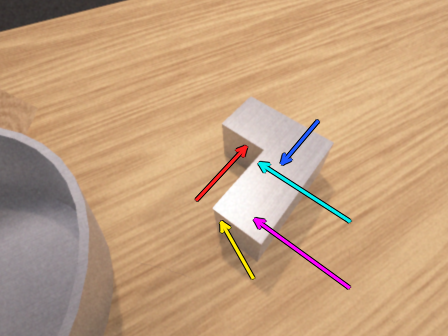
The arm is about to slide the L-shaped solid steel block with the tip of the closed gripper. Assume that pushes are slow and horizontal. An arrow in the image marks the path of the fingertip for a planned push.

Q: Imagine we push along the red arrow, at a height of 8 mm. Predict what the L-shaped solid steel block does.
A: It slides, and turns clockwise by about 15° (seen from above).
